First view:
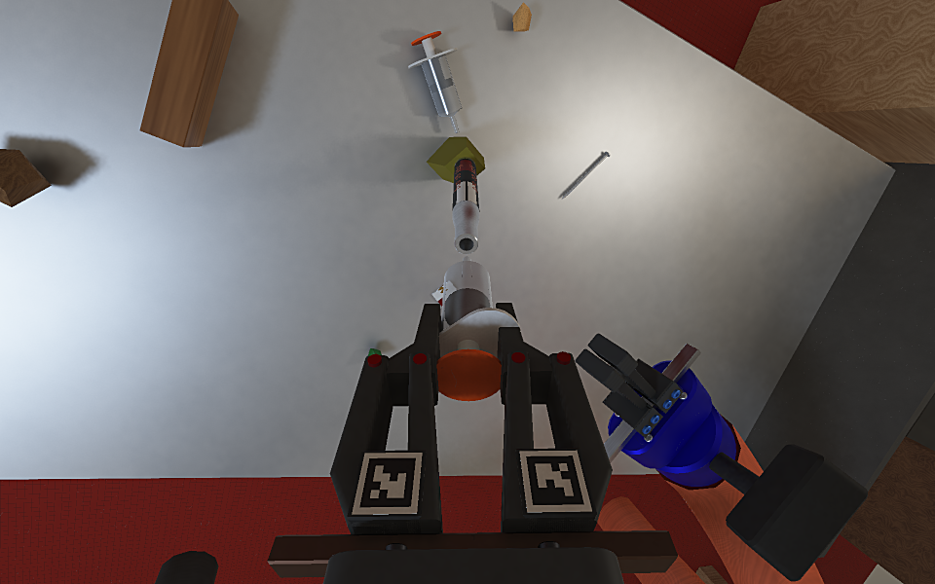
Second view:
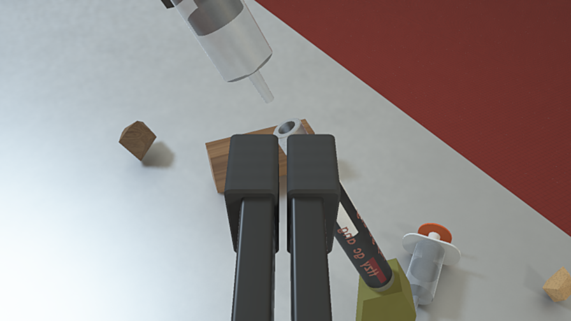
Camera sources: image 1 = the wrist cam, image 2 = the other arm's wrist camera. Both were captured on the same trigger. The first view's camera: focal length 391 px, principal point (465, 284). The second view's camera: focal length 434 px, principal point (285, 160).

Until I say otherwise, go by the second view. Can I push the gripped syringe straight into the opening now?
Yes. It's lined up and straight, so slide it straight in.
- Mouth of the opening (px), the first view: (466, 244)
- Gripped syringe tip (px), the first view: (466, 259)
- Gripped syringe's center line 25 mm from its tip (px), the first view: (467, 288)
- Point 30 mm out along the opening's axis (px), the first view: (466, 276)
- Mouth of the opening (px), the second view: (286, 127)
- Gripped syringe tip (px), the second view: (269, 100)
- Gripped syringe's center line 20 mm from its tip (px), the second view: (244, 60)
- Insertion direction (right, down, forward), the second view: [0.46, 0.70, 0.55]
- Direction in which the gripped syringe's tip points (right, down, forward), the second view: [0.46, 0.70, 0.55]
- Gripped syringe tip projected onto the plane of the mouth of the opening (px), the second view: (286, 127)
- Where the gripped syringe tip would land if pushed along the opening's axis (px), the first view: (466, 244)

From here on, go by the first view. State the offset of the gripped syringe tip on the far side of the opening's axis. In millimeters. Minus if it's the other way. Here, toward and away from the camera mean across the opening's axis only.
0.0
